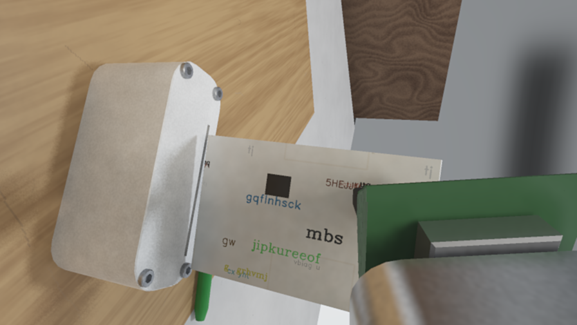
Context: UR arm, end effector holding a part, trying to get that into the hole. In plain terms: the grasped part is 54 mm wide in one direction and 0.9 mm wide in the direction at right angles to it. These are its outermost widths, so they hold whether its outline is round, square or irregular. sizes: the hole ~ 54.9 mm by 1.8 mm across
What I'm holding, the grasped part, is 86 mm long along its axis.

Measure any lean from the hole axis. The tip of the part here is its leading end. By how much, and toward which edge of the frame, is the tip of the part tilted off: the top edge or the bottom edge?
2° toward the top edge
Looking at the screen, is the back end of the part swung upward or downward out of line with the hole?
downward
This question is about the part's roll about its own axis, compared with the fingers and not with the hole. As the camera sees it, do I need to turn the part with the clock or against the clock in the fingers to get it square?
against
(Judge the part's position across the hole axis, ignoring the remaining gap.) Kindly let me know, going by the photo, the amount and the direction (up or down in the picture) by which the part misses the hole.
Down, 5.1 mm
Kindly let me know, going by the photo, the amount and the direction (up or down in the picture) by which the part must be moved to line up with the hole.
Up, 5.1 mm
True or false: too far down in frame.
True
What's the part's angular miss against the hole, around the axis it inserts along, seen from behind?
8 degrees counterclockwise
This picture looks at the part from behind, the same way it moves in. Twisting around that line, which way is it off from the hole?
Counterclockwise.
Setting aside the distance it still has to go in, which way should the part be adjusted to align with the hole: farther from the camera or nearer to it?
Farther
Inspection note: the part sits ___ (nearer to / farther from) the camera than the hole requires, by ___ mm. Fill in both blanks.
Nearer to, 2.7 mm
